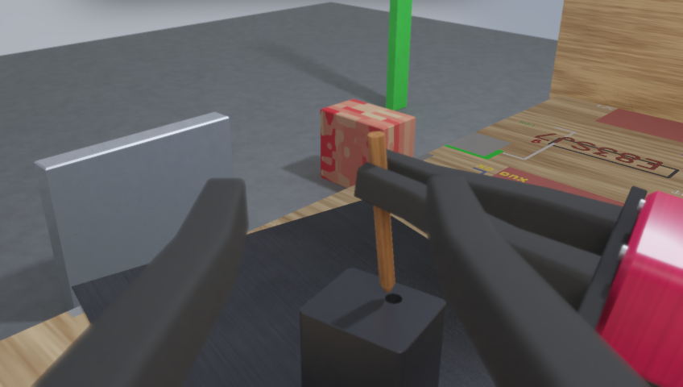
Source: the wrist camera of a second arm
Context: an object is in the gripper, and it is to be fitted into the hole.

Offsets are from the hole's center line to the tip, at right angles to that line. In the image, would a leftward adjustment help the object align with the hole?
No

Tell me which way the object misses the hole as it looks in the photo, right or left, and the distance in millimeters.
Left, 3 millimeters

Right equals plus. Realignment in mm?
3 mm

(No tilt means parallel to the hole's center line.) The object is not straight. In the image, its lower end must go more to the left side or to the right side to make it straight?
left

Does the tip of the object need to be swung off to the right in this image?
No.
